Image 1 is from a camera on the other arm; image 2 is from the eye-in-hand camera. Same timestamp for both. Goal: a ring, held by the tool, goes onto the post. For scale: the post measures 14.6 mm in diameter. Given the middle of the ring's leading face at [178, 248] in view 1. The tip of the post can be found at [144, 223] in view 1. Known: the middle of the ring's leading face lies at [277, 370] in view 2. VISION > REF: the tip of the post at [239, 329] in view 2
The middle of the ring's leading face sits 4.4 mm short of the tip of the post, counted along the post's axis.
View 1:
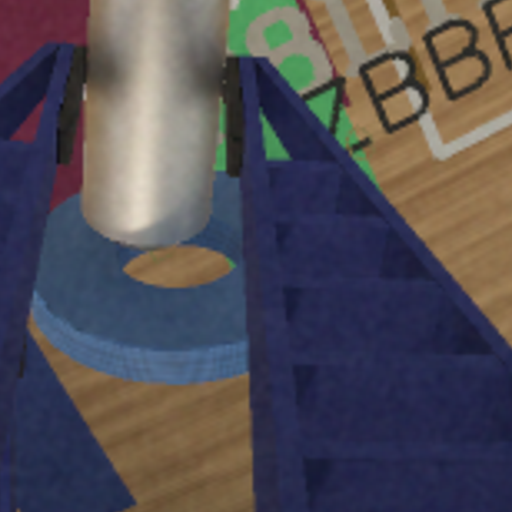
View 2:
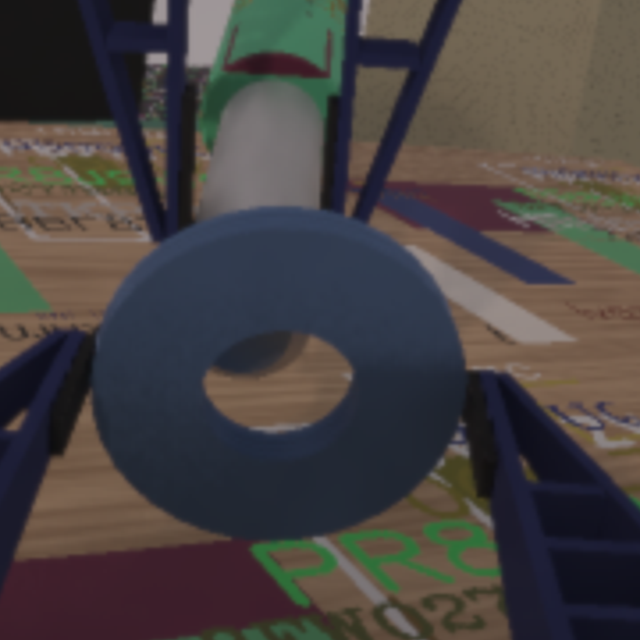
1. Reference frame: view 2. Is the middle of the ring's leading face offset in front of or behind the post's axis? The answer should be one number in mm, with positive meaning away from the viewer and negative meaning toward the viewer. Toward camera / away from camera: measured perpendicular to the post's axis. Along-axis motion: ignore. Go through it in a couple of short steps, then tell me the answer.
View 2: leading end at [277, 370], post at [239, 329]
View 1: leading end at [178, 248], post at [144, 223]
Let g be the gap along the axis, d the offset away from view 2's camera, and s the offset to the right in view 2
s ≈ 4.2 mm
In view 2 it looks 3.4 mm out along the axis: 0.52 g + 0.86 d - 0.03 s = 3.4
In view 1 it looks 2.6 mm out along the axis: 0.83 g - 0.56 d - 0.04 s = 2.6
Solving: g = 4.3 mm, d = 1.5 mm
Answer: 1.5
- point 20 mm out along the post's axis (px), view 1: [135, 356]
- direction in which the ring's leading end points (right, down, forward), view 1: [-0.04, -0.92, -0.40]
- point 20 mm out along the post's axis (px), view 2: [221, 445]
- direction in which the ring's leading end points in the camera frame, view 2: [-0.05, -0.48, 0.88]
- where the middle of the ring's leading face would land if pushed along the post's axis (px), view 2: [279, 347]
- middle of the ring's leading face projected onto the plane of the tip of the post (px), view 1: [181, 217]
